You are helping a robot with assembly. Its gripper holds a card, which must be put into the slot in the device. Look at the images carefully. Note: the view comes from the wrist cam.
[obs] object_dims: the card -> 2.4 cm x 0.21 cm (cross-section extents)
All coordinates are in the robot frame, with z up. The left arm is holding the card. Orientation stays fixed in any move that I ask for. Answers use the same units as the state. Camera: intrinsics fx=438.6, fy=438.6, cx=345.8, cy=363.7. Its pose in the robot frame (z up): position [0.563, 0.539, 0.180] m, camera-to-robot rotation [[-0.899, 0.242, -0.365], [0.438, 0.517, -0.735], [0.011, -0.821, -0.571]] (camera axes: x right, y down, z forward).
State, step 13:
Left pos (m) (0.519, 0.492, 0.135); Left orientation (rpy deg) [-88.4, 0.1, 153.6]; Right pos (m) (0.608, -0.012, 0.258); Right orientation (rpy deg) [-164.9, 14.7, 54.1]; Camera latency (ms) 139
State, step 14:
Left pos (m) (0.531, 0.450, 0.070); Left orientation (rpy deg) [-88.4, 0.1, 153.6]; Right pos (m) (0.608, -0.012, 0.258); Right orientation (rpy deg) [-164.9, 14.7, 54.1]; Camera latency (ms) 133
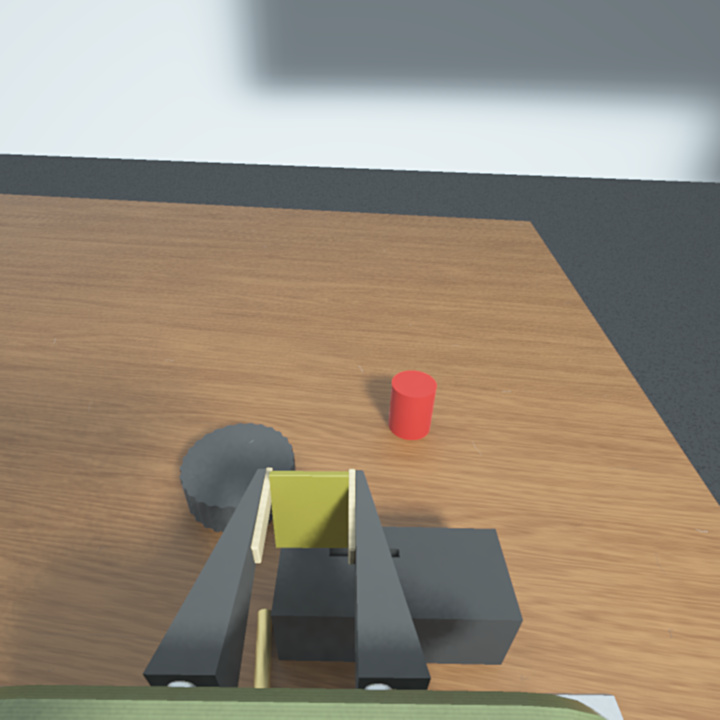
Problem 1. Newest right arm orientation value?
[-164.9, 14.7, 54.1]
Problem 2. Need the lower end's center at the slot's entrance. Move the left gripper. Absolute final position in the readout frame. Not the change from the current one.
(0.513, 0.453, 0.058)
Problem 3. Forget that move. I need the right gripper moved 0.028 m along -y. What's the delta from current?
(0.000, -0.028, 0.000)
